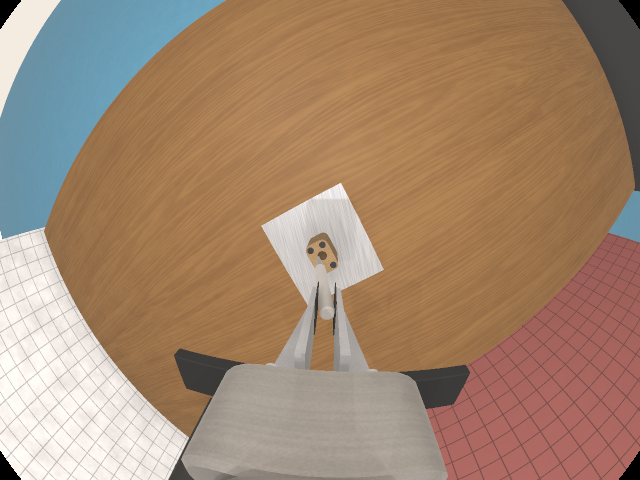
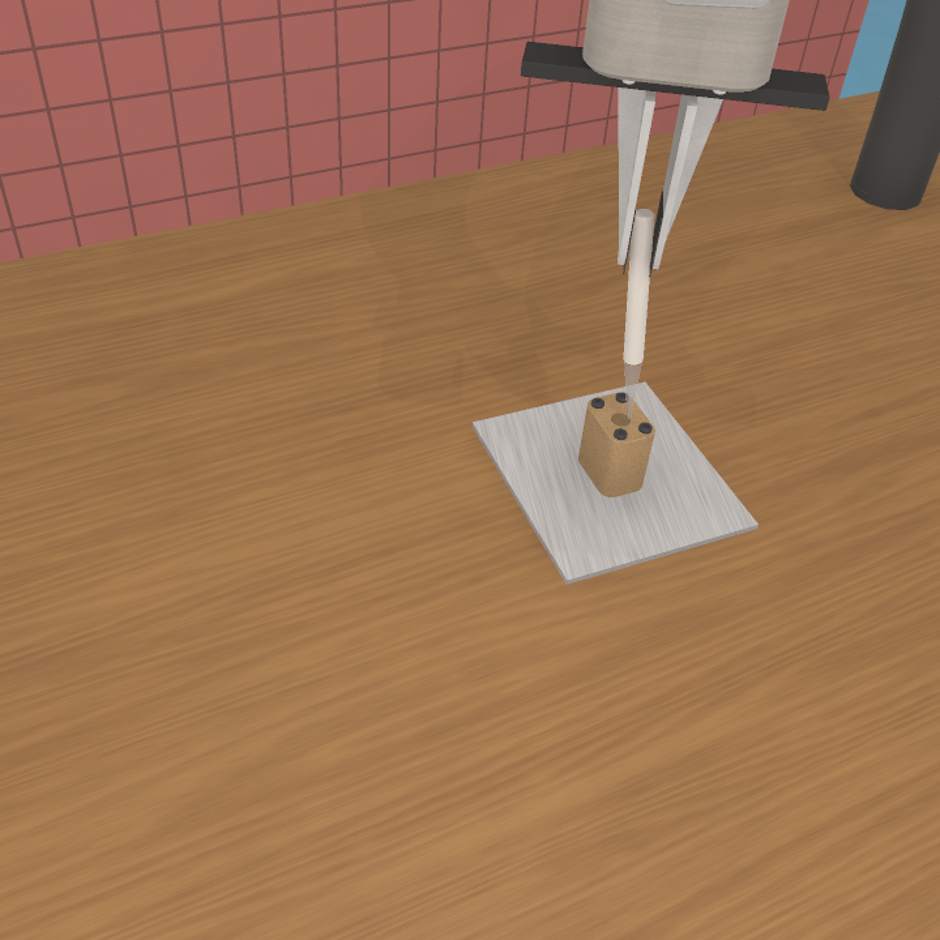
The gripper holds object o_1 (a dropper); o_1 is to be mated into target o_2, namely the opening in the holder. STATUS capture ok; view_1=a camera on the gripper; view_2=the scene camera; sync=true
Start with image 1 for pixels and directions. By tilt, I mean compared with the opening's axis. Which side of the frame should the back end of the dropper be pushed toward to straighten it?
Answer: Left
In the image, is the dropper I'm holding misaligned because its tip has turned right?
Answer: No
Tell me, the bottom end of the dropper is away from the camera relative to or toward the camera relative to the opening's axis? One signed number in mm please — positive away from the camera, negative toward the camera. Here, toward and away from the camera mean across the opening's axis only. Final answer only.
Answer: 1.5
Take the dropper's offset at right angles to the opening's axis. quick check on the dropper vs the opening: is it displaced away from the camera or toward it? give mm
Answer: away from the camera, 1.5 mm
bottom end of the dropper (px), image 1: (318, 256)
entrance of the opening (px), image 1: (322, 255)
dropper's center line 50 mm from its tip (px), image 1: (321, 274)
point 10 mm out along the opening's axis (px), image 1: (321, 258)
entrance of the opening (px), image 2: (620, 419)
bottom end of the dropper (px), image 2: (628, 418)
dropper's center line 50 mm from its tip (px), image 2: (634, 337)
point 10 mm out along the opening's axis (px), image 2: (623, 404)
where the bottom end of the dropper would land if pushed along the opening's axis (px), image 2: (628, 419)
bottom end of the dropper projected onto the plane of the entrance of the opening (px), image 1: (318, 256)
